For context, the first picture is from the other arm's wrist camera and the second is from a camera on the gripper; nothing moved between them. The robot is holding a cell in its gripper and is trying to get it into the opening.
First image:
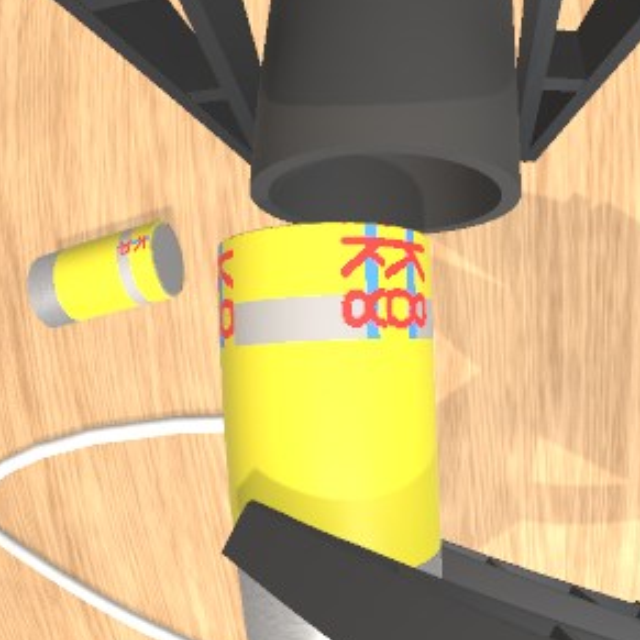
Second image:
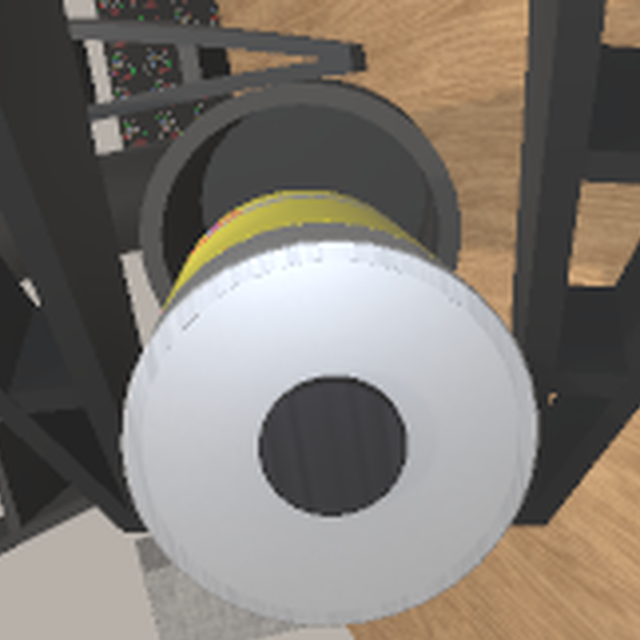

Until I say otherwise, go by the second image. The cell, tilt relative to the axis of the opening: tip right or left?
left
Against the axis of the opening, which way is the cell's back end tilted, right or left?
right
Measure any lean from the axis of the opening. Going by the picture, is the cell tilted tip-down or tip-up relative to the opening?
tip-down
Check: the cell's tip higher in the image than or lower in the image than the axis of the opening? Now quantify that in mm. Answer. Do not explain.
lower, 7.4 mm
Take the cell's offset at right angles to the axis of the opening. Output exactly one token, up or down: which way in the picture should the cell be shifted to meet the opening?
up
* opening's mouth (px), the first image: x=385, y=198
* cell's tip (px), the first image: x=323, y=242
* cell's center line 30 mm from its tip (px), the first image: x=333, y=486
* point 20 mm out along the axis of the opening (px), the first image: x=382, y=358
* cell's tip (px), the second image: x=303, y=311
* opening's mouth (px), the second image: x=299, y=234
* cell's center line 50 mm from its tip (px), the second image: x=332, y=443
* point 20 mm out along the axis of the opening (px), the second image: x=287, y=267
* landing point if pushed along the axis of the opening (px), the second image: x=306, y=300
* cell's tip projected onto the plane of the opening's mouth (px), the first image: x=325, y=199
